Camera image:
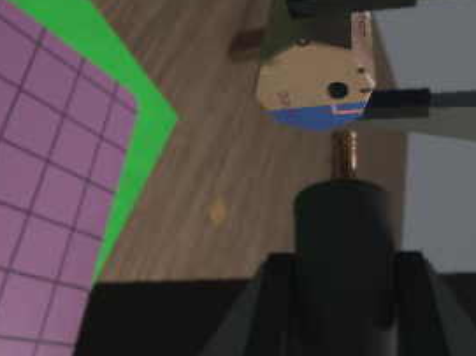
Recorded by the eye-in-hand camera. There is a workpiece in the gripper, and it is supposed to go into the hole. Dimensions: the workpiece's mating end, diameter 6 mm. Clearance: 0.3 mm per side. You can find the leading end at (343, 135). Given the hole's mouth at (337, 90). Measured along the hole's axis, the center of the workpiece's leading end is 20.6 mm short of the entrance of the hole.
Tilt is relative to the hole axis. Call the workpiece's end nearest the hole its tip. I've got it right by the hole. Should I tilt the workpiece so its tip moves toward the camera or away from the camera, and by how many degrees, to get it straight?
Tip away from the camera, 7°
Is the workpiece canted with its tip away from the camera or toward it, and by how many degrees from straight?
Tip toward the camera, 7°
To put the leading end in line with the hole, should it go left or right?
Left
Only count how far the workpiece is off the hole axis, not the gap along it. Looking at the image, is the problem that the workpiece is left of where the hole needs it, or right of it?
It's right of it.
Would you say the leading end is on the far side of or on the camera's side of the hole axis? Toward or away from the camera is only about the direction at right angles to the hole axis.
Camera's side
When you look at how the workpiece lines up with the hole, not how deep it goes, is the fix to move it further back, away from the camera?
Yes
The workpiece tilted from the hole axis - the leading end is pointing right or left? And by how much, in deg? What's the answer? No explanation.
1° left
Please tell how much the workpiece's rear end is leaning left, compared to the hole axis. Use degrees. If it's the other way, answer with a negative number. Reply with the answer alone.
-1
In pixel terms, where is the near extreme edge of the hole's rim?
(337, 81)
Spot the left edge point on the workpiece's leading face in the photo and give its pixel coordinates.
(331, 135)
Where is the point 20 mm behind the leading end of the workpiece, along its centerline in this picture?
(344, 206)
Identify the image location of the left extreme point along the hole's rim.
(325, 90)
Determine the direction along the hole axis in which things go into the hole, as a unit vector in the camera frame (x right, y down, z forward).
[0.01, -0.71, 0.70]
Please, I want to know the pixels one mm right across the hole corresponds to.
3.5
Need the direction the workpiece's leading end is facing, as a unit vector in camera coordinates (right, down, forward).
[0.00, -0.79, 0.61]
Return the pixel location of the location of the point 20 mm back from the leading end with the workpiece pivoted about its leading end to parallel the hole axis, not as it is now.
(343, 200)
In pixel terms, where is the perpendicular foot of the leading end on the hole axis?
(336, 143)
